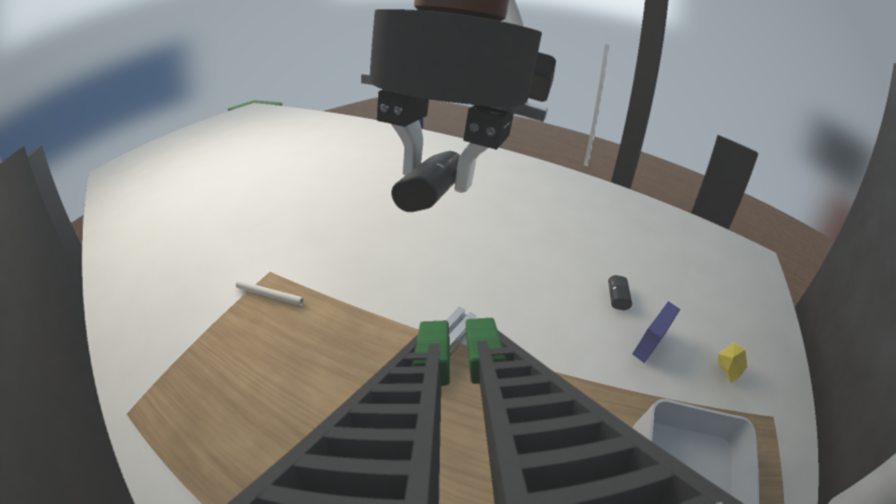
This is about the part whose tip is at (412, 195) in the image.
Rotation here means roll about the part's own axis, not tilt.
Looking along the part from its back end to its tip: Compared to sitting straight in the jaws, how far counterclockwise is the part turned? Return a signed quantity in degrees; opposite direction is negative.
-31

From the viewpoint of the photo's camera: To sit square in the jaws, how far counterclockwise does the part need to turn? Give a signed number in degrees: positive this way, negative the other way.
-31
